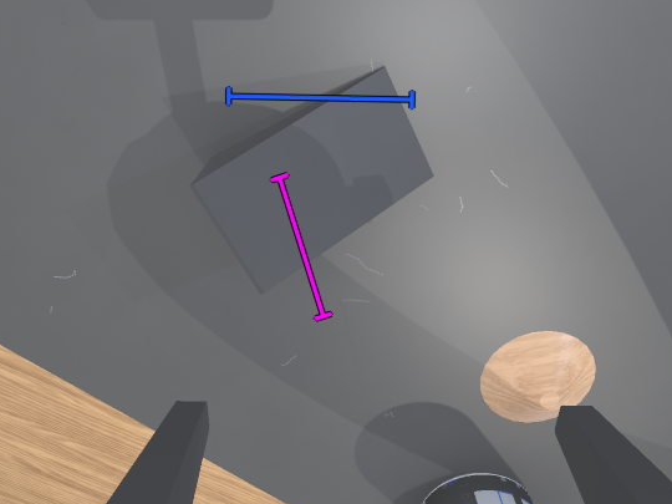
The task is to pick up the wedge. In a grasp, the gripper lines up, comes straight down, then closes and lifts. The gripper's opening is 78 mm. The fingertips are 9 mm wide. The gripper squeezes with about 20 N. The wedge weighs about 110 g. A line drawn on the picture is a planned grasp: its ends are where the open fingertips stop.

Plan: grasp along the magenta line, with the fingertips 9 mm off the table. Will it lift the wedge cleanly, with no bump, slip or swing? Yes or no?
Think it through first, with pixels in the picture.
Open fingertips: [279, 177] and [323, 316]
Way in: a finger hits the wedge at [267, 197].
Answer: No
